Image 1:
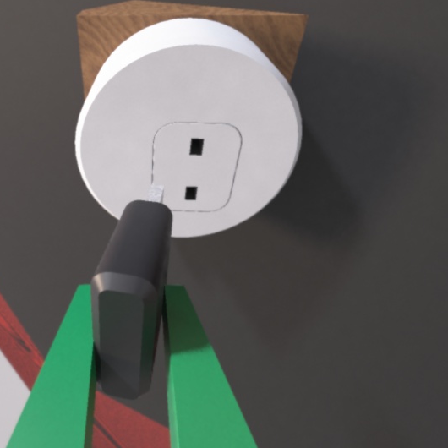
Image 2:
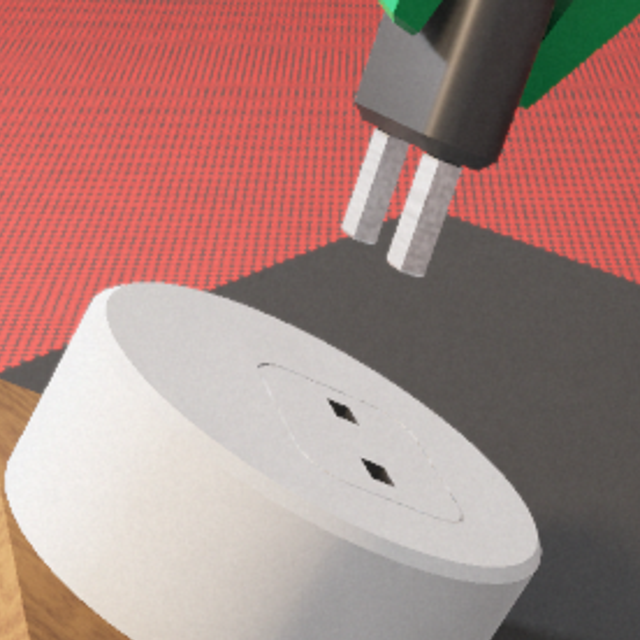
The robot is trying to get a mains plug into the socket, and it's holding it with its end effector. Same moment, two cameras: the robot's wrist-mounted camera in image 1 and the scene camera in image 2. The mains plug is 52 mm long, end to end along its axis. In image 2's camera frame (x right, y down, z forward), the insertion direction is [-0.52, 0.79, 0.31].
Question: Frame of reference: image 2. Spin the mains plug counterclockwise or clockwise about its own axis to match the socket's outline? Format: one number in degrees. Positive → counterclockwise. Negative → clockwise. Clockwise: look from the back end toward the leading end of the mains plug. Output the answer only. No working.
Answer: 1

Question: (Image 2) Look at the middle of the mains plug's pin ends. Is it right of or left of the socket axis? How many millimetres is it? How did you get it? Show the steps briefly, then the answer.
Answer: Leading end at (379, 253), socket at (359, 441)
Gap along the axis ≈ 30.9 mm
Pushed straight in, it lands at (286, 414)
Its miss has a component of 76.7 px left
Scale that way ≈ 6.02 px/mm
Offset = 76.7 / 6.02 = 12.7 mm
Answer: Left, 12.7 mm

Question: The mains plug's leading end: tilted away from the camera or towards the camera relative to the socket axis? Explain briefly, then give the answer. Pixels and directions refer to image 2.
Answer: If it were straight, the mains plug would be seen about 79° from end-on
It's seen about 84° from end-on
Its back end leans 84 - 79 = 5° away from the camera, so its leading end points towards the camera
Answer: Towards

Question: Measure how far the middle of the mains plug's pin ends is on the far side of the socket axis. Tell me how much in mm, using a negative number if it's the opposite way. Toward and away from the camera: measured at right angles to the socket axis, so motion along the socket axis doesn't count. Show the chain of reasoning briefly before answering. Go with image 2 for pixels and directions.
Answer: Image 2: leading end at (379, 253), socket at (359, 441)
Image 1: leading end at (155, 222), socket at (193, 171)
Let g be the gap along the axis, d the offset away from image 2's camera, and s the offset to the right in image 2
s ≈ -12.7 mm
In image 2 it looks 27.0 mm out along the axis: 0.95 g + 0.3 d + 0.01 s = 27.0
In image 1 it looks 15.0 mm out along the axis: 0.54 g - 0.65 d + 0.54 s = 15.0
Solving: g = 31.0 mm, d = -7.8 mm
Answer: -7.8

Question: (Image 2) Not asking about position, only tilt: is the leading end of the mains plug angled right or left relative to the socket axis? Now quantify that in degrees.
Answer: Right, 11 degrees

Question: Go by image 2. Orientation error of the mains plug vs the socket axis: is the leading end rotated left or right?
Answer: Right

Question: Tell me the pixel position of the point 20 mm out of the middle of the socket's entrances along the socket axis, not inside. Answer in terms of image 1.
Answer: (197, 201)

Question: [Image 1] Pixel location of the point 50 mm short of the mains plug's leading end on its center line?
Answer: (122, 343)

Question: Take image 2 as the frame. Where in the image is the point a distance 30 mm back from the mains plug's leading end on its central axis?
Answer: (444, 68)

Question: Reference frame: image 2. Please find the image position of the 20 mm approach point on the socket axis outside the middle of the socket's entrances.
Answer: (418, 342)

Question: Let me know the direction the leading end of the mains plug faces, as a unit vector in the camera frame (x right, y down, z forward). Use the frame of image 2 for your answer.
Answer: [-0.35, 0.90, 0.25]

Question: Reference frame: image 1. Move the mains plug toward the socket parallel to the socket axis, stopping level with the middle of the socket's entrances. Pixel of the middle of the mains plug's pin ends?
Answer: (156, 173)

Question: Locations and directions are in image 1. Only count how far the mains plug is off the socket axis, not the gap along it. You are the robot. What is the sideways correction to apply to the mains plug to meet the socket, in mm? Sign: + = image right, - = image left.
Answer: +15.0 mm

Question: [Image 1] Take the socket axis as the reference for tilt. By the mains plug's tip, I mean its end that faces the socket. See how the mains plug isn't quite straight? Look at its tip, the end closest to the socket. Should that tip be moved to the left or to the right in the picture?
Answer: Left
